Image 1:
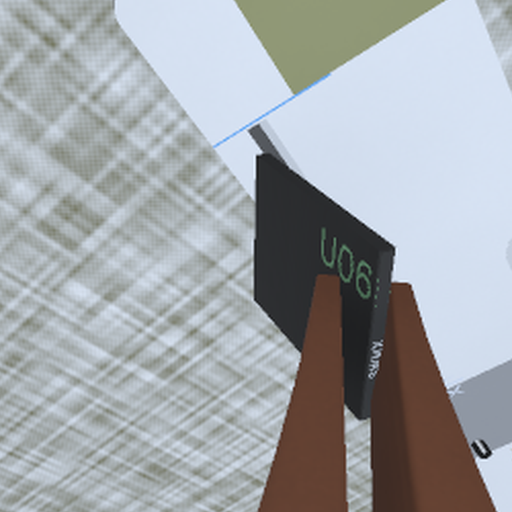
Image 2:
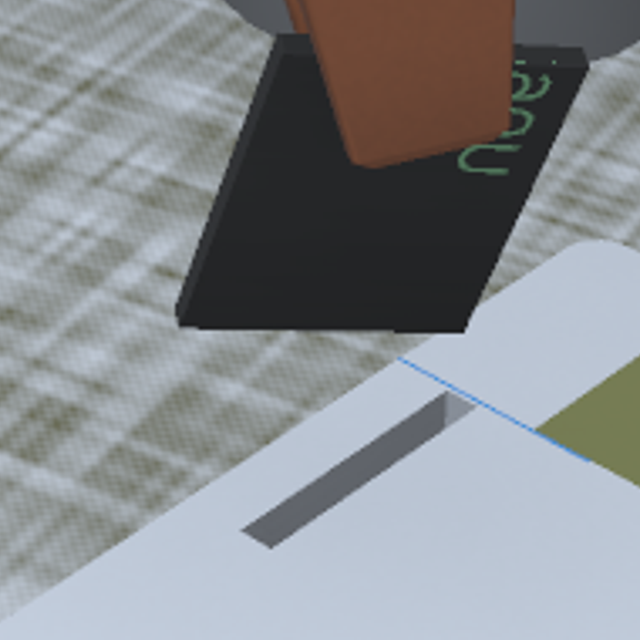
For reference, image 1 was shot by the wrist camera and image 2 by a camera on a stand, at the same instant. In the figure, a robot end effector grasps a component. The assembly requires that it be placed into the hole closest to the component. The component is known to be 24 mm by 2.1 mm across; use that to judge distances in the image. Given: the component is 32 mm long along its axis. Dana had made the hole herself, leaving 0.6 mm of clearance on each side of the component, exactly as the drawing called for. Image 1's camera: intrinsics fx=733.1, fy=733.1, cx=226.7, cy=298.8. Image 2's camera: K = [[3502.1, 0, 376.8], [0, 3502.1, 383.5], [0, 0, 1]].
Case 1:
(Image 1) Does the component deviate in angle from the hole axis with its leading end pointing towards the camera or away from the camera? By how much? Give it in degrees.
away, 5°
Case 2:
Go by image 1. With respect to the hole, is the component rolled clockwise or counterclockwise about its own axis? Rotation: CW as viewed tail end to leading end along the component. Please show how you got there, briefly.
Across its leading end, its midline runs from (254,230) to (266,228)
Matched to the hole, that would run from (255,234) to (265,224)
So it's rolled about 35° clockwise
Final answer: clockwise
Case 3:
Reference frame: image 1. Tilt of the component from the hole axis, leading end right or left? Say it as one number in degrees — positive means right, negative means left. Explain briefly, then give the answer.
Leading end at (260,229)
30 mm back along its center line: (367,332)
If it were straight, that would be at (296,377)
The difference has a component of 80.8 px right
At about 8.43 px/mm, that's 80.8 / 8.43 = 9.6 mm
Its tail end leans asin(9.6 / 30) = 19° that way, so its leading end points left
Final answer: -19
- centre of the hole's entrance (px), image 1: (296,182)
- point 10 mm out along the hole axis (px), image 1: (308,218)
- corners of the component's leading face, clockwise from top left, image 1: (255,154), (268,152), (264,296), (252,298)
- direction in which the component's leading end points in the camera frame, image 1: [-0.39, -0.48, 0.79]
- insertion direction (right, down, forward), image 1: [-0.11, -0.66, 0.74]
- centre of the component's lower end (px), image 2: (320,322)
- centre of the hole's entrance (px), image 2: (361,467)
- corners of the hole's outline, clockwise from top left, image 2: (240,530), (447,390), (477,406), (271,549)
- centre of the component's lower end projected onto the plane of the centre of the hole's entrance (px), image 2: (316,417)
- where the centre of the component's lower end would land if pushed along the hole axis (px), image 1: (251,194)
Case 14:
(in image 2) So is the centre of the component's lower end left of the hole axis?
yes
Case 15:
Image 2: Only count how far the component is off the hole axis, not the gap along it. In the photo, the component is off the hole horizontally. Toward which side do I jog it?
The right side
